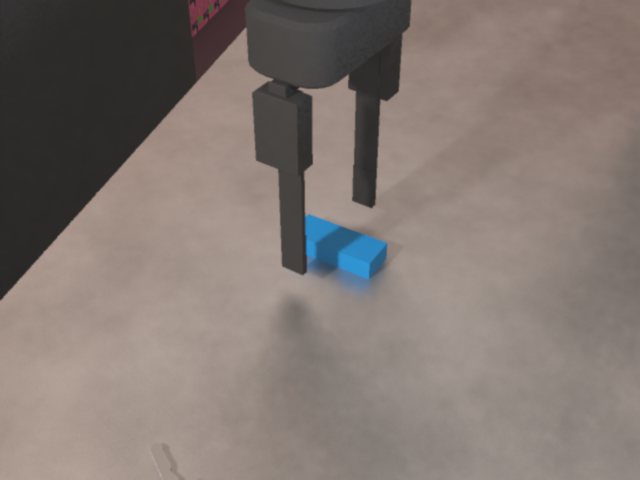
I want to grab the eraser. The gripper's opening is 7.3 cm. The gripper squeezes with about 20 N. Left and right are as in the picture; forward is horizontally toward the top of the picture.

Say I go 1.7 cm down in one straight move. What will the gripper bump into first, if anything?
The table
